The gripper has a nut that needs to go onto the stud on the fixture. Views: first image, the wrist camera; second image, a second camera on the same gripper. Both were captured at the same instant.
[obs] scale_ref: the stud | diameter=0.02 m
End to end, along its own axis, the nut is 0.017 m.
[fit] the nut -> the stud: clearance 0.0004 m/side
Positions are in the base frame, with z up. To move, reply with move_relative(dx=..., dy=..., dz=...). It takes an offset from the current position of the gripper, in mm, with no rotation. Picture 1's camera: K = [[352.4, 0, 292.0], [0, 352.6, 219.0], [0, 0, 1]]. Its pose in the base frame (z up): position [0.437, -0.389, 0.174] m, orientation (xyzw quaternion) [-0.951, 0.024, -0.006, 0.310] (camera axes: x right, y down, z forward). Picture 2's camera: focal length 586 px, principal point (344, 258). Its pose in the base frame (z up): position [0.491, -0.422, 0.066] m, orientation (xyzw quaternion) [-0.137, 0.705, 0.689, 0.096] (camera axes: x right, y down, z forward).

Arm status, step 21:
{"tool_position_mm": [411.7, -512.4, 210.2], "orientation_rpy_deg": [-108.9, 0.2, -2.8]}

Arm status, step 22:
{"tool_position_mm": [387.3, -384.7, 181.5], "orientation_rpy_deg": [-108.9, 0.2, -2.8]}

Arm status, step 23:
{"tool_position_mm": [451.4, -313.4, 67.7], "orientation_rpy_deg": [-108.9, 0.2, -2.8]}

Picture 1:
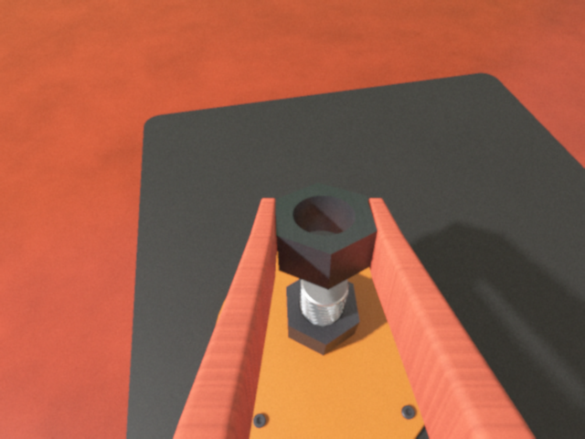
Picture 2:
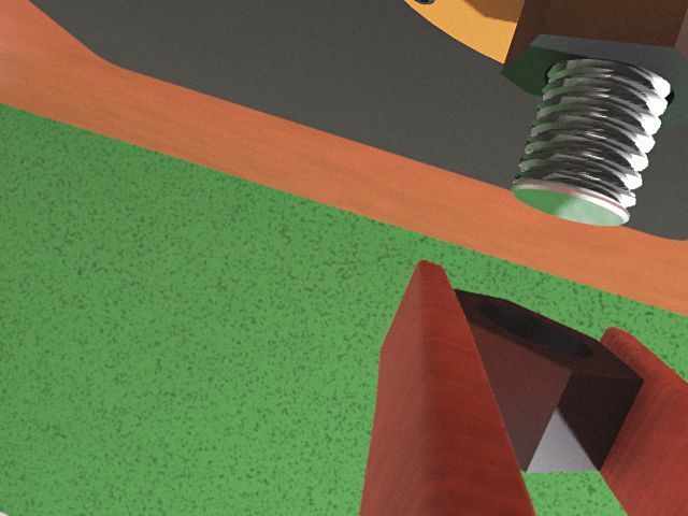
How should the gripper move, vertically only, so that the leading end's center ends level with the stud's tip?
move_relative(dx=0.0, dy=0.0, dz=-20.9)

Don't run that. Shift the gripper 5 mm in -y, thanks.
move_relative(dx=0.0, dy=-5.0, dz=0.0)

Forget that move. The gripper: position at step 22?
[387.3, -384.7, 181.5]
